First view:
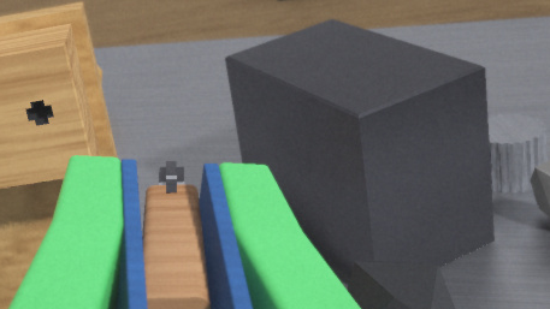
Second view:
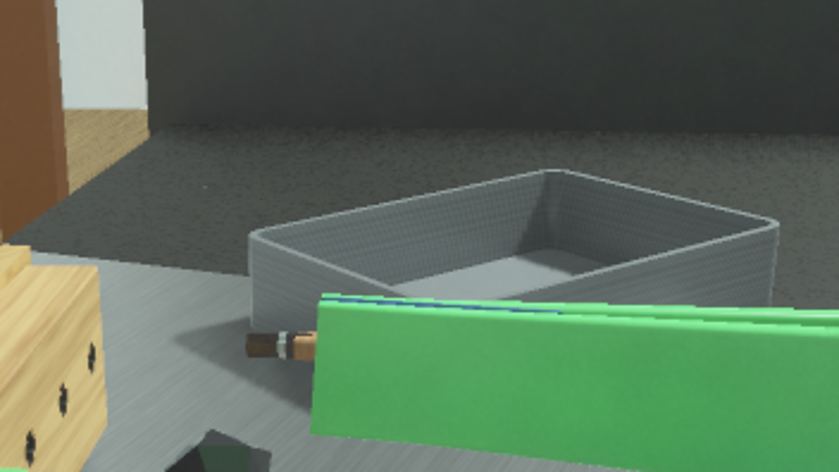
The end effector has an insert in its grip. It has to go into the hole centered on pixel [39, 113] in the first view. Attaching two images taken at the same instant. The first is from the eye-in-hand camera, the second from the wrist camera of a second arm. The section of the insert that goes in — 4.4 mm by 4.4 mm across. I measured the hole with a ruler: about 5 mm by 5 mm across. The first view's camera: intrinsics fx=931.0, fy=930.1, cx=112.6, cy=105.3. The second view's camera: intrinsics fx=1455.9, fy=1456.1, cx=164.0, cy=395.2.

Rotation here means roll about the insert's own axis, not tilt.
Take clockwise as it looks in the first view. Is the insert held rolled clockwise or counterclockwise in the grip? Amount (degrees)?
counterclockwise, 7 degrees
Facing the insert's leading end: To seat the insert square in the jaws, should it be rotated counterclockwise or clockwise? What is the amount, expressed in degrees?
counterclockwise, 7 degrees
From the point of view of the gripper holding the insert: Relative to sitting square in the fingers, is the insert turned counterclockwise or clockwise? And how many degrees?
counterclockwise, 7 degrees
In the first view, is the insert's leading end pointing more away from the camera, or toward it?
away
